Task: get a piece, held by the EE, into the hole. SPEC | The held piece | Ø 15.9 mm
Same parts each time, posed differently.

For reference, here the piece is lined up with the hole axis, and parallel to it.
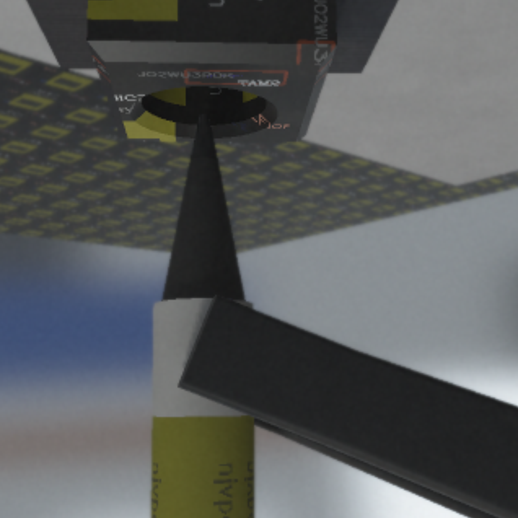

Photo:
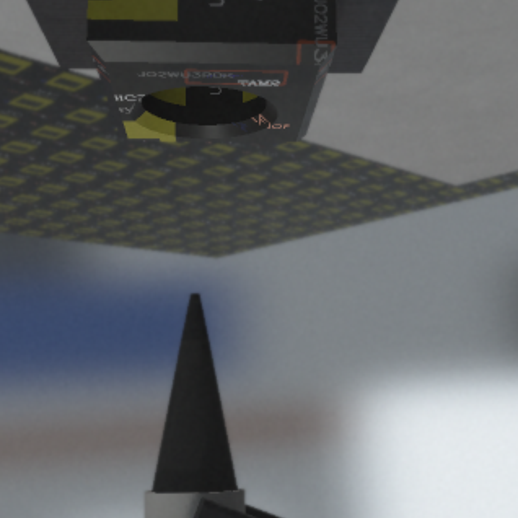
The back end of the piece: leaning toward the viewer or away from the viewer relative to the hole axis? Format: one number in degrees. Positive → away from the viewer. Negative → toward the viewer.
-3
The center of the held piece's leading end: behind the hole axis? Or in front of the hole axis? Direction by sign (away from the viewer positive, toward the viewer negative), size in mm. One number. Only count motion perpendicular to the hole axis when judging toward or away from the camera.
5.7
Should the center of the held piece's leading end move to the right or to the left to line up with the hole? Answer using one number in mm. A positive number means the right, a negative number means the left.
1.4
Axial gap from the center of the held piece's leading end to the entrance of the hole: 29.1 mm

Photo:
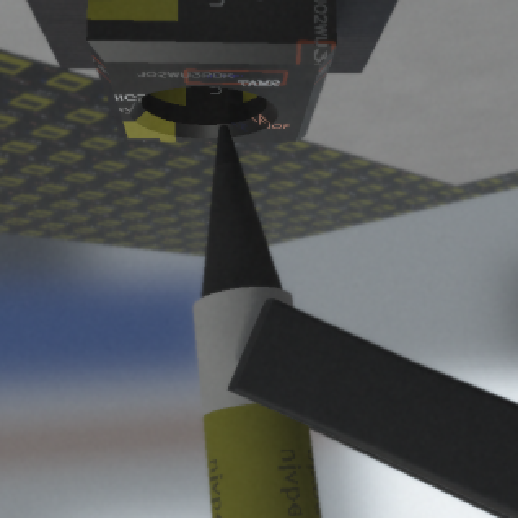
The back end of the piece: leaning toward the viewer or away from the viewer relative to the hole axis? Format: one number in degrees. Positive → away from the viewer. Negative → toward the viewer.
-10
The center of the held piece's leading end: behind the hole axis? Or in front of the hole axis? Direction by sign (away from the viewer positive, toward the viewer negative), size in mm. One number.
4.5
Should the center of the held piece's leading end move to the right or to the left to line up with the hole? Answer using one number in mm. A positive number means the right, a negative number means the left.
-3.2
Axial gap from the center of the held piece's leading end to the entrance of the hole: 0.6 mm

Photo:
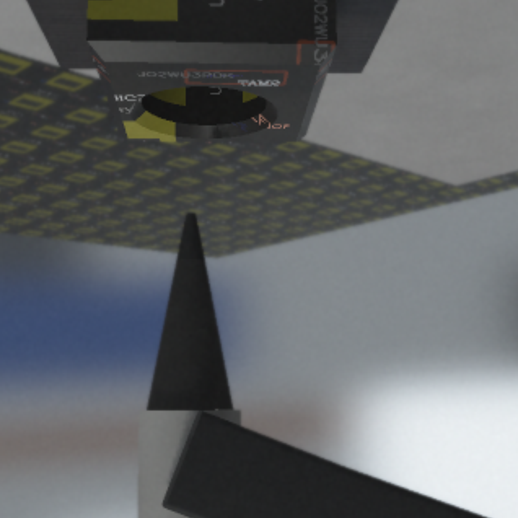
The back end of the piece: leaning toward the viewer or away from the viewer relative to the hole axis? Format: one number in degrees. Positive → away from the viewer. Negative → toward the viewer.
0
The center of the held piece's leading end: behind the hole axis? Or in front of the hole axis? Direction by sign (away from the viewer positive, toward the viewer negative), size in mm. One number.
0.9
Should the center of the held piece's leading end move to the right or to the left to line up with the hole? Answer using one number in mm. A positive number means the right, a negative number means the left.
2.1
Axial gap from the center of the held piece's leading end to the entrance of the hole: 16.6 mm

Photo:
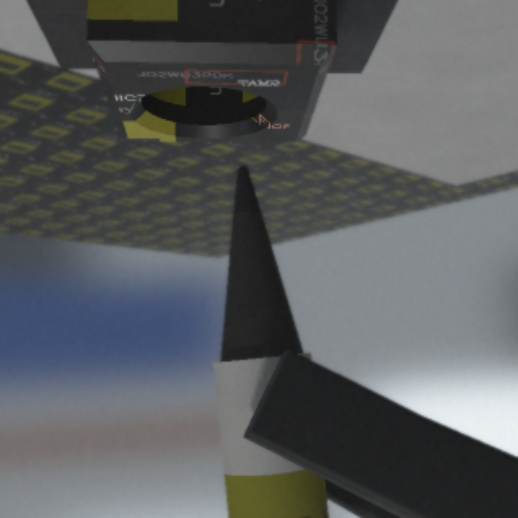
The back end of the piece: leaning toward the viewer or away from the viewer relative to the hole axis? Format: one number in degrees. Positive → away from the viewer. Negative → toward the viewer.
4
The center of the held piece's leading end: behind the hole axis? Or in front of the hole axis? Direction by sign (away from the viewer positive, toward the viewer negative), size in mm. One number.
1.0
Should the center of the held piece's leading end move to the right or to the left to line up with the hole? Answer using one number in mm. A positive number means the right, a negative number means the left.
-6.3
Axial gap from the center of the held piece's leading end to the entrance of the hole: 8.6 mm

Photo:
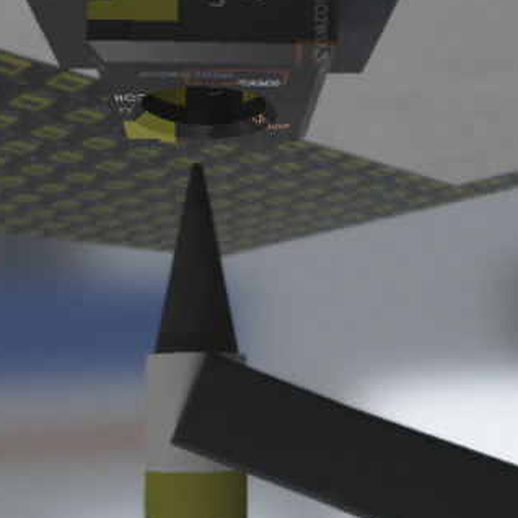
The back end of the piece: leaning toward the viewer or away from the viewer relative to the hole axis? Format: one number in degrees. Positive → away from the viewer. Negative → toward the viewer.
0
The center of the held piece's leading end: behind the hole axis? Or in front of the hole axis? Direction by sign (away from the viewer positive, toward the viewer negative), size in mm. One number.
1.1
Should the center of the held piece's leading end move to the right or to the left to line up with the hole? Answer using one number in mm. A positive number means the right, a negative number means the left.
1.1
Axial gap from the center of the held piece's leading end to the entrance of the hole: 8.1 mm

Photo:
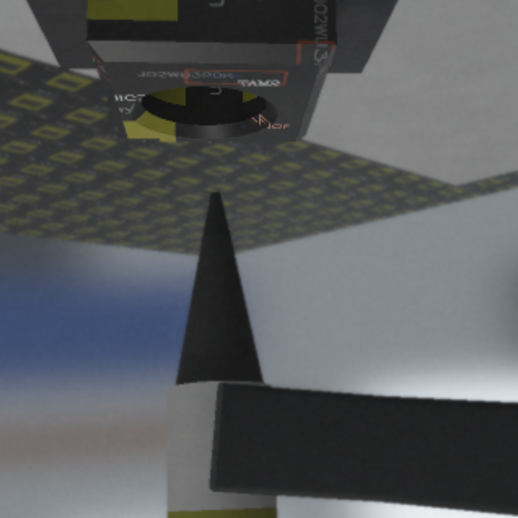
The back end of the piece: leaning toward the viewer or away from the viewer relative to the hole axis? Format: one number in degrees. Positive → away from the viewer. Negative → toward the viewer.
-7
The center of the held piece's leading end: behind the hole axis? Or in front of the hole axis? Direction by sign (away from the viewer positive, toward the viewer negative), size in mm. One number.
-1.4
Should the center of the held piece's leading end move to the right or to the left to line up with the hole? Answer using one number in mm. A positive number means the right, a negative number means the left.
-1.9
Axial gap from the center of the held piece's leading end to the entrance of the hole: 13.7 mm
